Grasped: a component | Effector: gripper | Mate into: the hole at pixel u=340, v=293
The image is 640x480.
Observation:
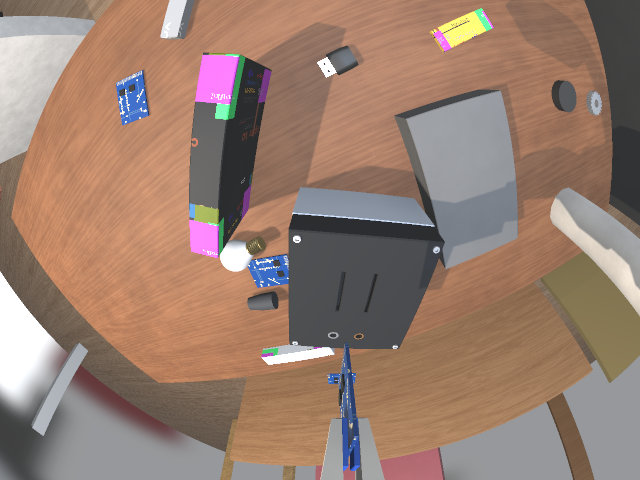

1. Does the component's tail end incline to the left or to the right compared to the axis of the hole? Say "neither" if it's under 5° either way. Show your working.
Leading end at (343, 365)
30 mm back along its center line: (347, 417)
If it were straight, that would be at (344, 420)
The difference has a component of 3.0 px to the right
At about 2.3 px/mm, that's 3.0 / 2.3 = 1.3 mm
Its tail end leans asin(1.3 / 30) = 2° that way, so its leading end points to the left
=> neither
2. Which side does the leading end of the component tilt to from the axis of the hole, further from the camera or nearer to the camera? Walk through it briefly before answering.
Leading end at (343, 365)
30 mm back along its center line: (347, 417)
If it were straight, that would be at (344, 420)
The difference has a component of 1.9 px nearer to the camera
At about 0.66 px/mm, that's 1.9 / 0.66 = 2.9 mm
Its tail end leans asin(2.9 / 30) = 6° that way, so its leading end points further from the camera
=> further
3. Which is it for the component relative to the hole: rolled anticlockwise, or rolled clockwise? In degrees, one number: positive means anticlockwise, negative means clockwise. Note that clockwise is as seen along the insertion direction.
3
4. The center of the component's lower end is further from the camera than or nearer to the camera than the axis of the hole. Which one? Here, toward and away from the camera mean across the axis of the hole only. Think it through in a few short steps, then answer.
Leading end at (343, 365), hole at (340, 293)
Gap along the axis ≈ 64.0 mm
Pushed straight in, it lands at (339, 284)
Its miss has a component of 9.2 px nearer to the camera
Scale that way ≈ 1.05 px/mm
Offset = 9.2 / 1.05 = 8.8 mm
=> nearer
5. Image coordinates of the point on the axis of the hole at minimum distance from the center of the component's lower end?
(343, 373)
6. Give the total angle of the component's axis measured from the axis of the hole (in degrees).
6°
